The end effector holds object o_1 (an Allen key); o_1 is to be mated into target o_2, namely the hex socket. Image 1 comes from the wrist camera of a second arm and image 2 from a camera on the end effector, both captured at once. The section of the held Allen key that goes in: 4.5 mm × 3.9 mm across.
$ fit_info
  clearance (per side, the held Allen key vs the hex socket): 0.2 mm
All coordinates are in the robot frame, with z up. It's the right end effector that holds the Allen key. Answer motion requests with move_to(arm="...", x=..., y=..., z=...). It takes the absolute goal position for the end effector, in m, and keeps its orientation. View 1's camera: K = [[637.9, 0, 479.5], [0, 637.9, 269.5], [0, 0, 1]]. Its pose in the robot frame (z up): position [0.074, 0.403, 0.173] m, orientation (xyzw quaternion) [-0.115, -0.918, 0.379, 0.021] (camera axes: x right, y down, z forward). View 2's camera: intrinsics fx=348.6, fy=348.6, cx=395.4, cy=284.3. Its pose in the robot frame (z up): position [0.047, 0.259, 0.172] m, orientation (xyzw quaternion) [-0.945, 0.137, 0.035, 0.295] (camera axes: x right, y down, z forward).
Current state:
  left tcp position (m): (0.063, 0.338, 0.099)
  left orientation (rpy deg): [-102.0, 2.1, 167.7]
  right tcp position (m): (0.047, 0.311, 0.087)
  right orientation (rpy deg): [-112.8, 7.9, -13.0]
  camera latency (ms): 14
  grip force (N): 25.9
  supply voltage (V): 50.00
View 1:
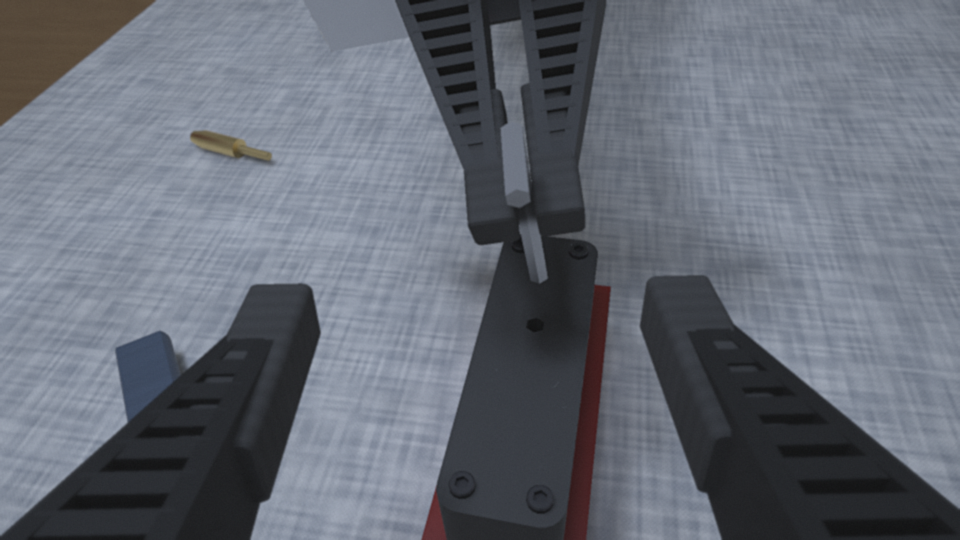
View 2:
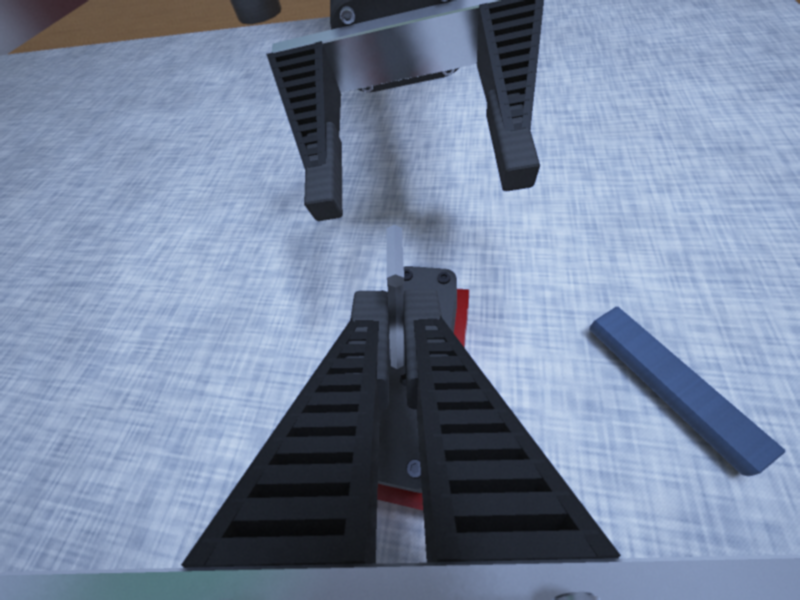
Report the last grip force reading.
25.9 N
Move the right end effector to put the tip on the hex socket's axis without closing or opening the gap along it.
move_to(arm="right", x=0.048, y=0.311, z=0.087)
